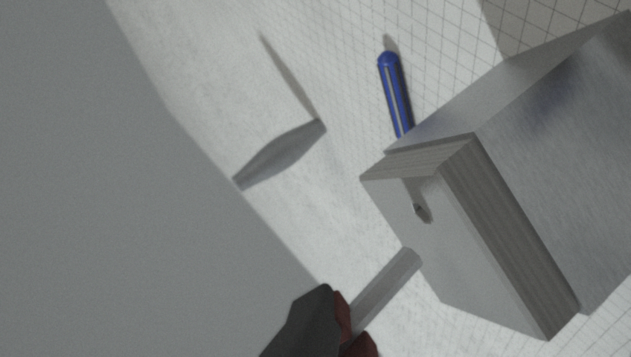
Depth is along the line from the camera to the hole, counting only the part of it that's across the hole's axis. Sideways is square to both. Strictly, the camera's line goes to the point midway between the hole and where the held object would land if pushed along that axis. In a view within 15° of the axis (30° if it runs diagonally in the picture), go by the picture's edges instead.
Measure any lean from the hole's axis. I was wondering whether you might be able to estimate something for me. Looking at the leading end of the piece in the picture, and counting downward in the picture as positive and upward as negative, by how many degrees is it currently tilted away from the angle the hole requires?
-7°
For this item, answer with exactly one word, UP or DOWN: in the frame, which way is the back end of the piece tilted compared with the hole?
DOWN
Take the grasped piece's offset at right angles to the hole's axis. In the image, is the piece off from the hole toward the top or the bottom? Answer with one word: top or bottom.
bottom
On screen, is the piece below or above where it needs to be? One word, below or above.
below
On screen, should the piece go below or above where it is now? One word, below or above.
above
